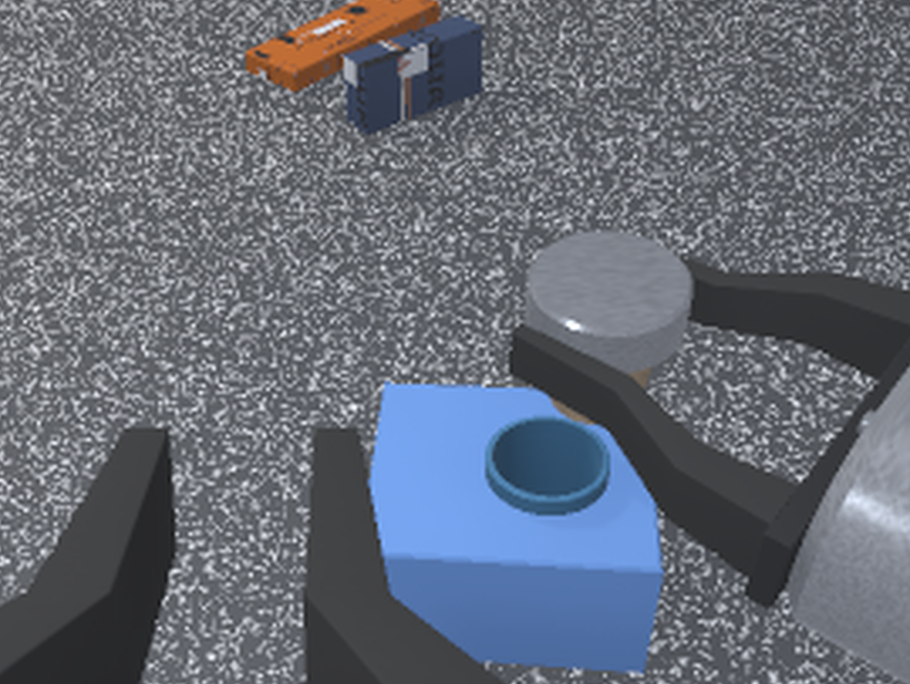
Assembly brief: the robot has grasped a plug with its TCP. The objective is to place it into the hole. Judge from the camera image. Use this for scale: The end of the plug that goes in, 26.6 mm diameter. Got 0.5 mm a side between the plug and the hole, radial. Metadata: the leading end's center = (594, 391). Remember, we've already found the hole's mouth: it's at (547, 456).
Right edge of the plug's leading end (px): (641, 396)
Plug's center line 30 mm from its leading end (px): (606, 301)
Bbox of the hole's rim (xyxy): [492, 419, 603, 496]
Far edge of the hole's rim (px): (551, 419)
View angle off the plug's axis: 45°
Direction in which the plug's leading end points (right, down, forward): [0.07, 0.68, 0.73]
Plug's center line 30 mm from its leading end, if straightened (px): (605, 295)
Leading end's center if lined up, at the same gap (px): (550, 426)
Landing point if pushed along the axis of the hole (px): (591, 421)

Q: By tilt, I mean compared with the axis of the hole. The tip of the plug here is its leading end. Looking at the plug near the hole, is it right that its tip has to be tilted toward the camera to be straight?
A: Yes

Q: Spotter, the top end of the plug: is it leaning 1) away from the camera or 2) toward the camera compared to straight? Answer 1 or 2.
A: 2

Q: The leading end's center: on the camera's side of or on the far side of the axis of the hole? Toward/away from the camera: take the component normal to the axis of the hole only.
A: Far side

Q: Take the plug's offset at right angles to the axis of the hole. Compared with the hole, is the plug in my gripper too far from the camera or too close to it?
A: It's too far from the camera.
